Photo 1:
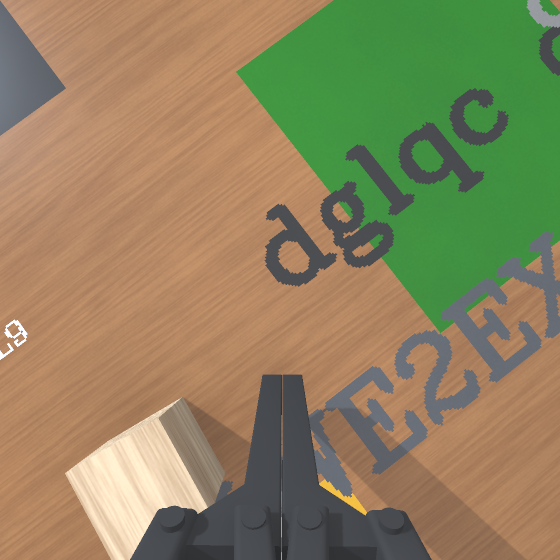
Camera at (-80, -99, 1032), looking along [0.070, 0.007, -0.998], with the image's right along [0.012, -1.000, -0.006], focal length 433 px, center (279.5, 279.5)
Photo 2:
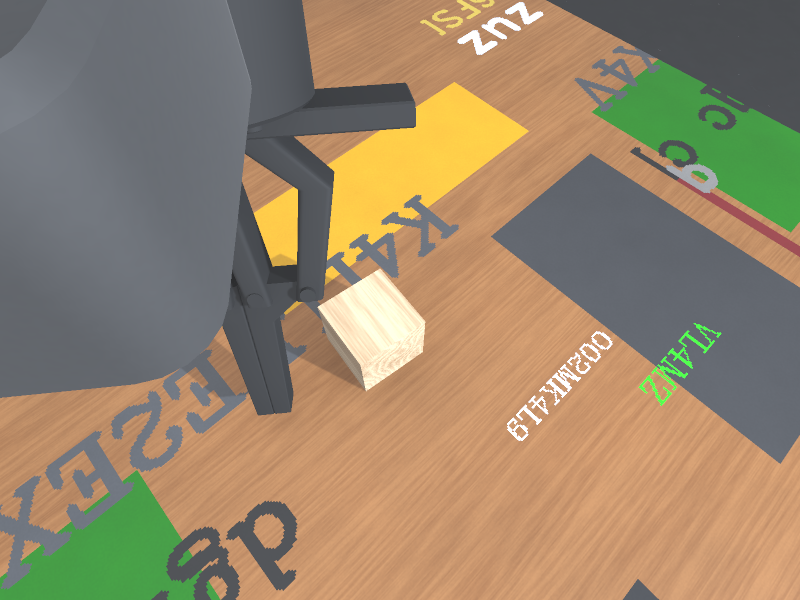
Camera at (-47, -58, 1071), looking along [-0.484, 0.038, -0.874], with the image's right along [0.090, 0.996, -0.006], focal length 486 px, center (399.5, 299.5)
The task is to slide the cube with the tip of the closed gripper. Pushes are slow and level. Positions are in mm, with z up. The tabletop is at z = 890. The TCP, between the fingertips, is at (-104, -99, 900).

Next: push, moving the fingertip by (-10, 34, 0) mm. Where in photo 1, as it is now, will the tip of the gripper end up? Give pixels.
(168, 421)

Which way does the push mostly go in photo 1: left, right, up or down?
left

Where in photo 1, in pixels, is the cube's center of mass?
(153, 472)

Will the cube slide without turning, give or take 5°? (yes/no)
no
